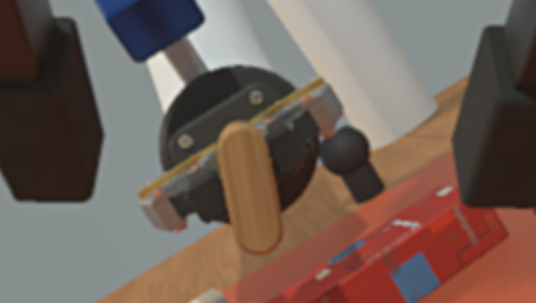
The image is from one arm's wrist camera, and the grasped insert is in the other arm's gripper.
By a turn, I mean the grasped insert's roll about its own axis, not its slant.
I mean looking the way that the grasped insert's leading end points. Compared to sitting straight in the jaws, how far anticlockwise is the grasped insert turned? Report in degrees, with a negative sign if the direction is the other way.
21
